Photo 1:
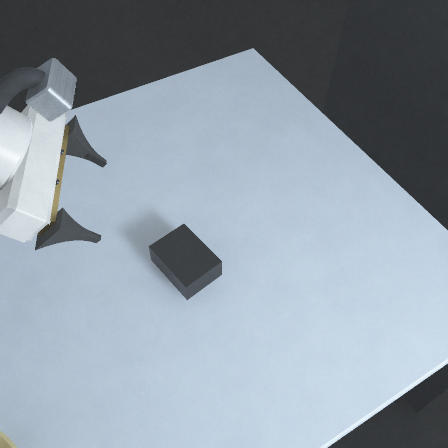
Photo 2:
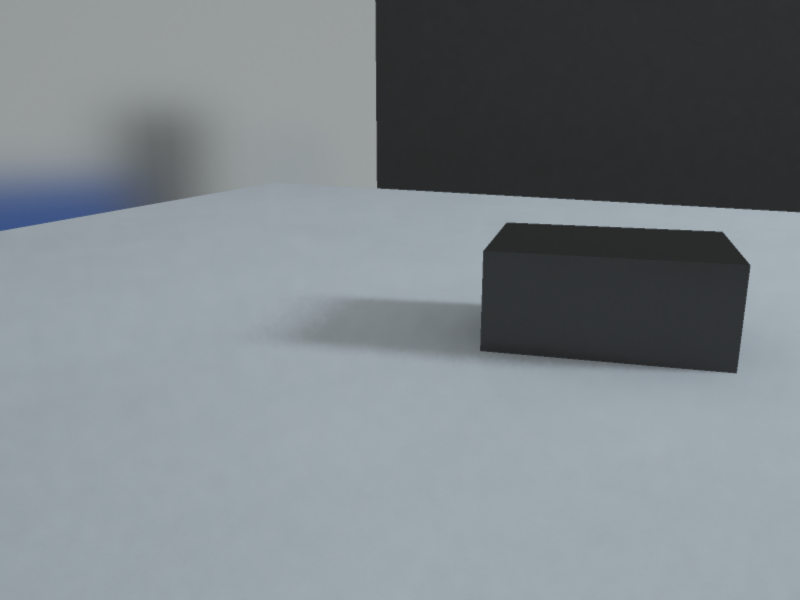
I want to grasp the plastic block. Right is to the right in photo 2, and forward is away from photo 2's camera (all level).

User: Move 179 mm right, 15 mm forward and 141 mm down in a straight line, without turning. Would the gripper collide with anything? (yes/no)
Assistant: yes
